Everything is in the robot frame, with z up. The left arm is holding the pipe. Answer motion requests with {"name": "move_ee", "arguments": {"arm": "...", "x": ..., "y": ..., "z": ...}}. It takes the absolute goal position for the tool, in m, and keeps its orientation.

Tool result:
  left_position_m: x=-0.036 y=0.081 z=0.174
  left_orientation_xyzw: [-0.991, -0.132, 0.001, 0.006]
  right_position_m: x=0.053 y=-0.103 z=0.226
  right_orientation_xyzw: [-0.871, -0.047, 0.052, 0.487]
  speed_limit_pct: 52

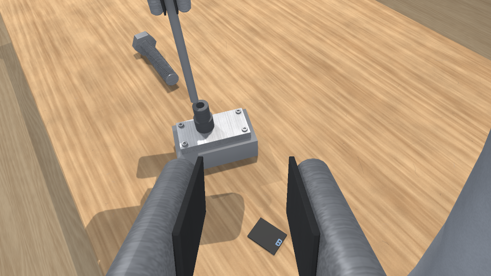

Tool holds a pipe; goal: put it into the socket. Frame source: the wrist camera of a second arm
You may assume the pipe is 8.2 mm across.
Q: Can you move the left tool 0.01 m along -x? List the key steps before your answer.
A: Now at x=-0.036 y=0.081 z=0.174
Move by x=-0.010 y=0.000 z=0.000
x: -0.036 - 0.010 = -0.046
y: 0.081 + 0.000 = 0.081
z: 0.174 + 0.000 = 0.174
=> {"name": "move_ee", "arguments": {"arm": "left", "x": -0.046, "y": 0.081, "z": 0.174}}
